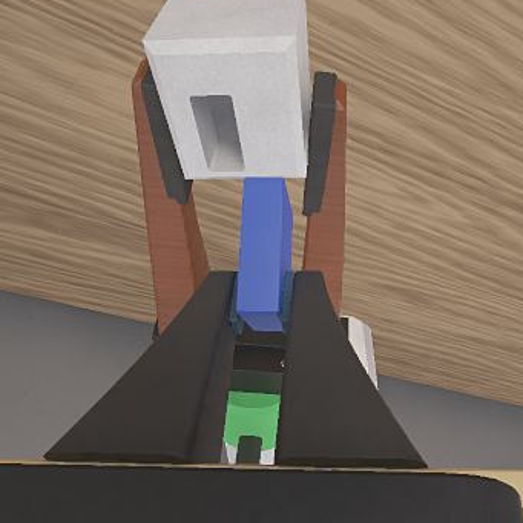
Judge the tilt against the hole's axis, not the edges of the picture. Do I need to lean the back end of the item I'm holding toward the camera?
Yes.
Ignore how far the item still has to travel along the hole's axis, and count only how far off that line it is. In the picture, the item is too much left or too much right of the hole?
Too much right
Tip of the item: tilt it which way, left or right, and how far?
8° to the right
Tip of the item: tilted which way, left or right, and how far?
8° to the left
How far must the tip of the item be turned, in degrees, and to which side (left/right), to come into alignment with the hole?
8 degrees, right
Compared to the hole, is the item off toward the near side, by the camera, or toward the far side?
Toward the far side, 4 mm.
